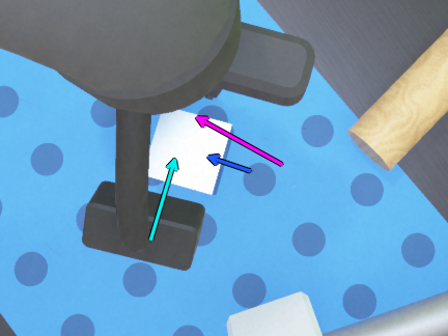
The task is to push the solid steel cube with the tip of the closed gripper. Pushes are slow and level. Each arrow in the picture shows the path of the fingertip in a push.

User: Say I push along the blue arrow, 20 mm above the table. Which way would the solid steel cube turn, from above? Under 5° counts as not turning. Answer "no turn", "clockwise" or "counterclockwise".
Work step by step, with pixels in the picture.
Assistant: The push goes from [249, 170] to [209, 157].
In the picture, it goes mostly left.
The center of mass is at [190, 152].
The push's line passes through the center of mass.
Pushing left, through the center of mass, slides it with almost no turn.
Answer: no turn
